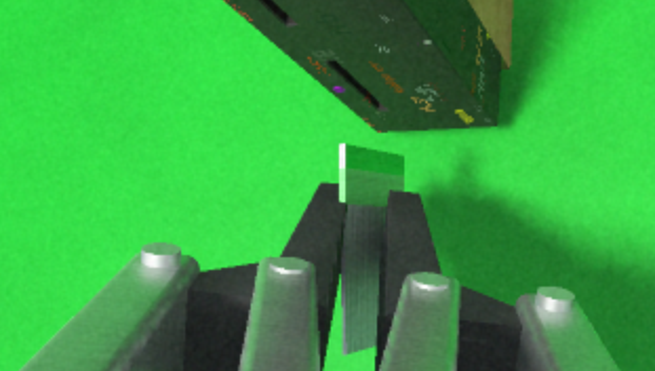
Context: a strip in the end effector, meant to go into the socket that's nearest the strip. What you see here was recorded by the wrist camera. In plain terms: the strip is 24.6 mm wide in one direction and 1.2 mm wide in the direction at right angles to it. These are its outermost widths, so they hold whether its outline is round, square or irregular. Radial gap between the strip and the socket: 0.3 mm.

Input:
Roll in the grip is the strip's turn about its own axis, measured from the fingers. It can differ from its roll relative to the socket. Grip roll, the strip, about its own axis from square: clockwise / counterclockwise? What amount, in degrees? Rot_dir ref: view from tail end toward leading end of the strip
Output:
counterclockwise, 26 degrees

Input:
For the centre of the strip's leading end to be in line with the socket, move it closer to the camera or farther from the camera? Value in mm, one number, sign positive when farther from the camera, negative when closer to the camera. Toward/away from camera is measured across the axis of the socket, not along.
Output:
6.6

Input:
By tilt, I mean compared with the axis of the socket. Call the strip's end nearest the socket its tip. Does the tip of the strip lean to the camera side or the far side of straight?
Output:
It leans to the camera side, by 11°.

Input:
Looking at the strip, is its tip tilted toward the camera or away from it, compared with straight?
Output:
toward

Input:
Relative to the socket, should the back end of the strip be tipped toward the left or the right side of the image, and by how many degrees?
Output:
Toward the left side, 5 degrees

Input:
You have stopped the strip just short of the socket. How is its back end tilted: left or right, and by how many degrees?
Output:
Right, 5°
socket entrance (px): (358, 87)
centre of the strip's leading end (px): (373, 150)
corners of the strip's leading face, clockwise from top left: (338, 144), (345, 143), (404, 155), (398, 155)
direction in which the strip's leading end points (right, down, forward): [-0.01, -1.00, 0.02]
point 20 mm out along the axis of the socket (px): (349, 189)

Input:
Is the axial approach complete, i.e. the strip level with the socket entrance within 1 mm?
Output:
no
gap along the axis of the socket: 14.1 mm
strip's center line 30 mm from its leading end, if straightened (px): (360, 318)
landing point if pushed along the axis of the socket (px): (379, 76)
